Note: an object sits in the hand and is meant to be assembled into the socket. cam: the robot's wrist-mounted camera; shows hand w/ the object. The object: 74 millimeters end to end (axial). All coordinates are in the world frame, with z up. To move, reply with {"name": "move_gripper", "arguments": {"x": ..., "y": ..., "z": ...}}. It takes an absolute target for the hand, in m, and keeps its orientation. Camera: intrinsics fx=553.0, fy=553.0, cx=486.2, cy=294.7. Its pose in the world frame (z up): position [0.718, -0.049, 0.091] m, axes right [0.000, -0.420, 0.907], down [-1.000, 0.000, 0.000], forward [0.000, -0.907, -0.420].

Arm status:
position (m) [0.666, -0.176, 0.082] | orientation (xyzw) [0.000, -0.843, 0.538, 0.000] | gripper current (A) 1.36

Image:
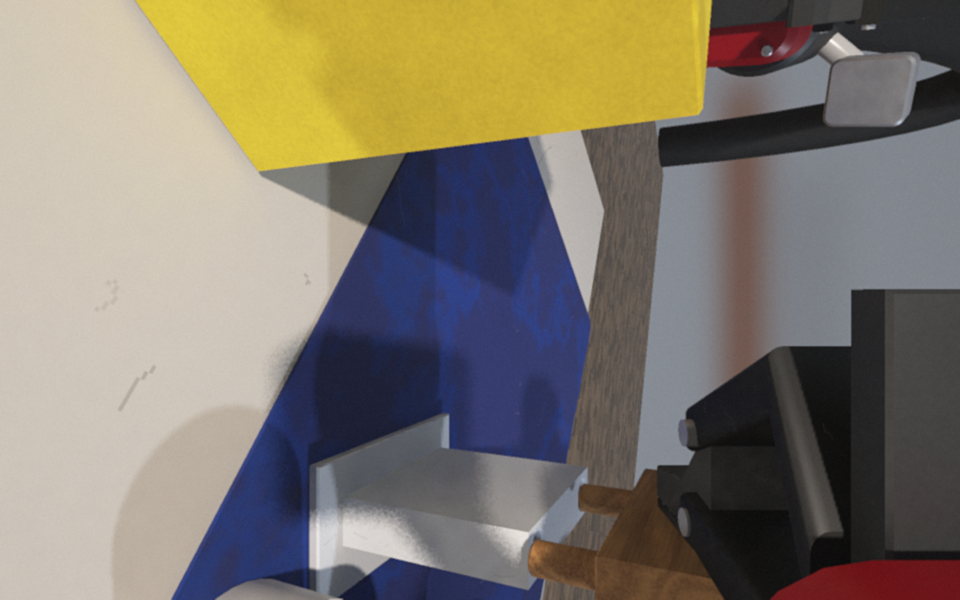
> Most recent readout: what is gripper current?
1.36 A
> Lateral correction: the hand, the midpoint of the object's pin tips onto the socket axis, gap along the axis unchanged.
{"name": "move_gripper", "arguments": {"x": 0.663, "y": -0.185, "z": 0.082}}
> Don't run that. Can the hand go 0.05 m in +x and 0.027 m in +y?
{"name": "move_gripper", "arguments": {"x": 0.716, "y": -0.149, "z": 0.082}}
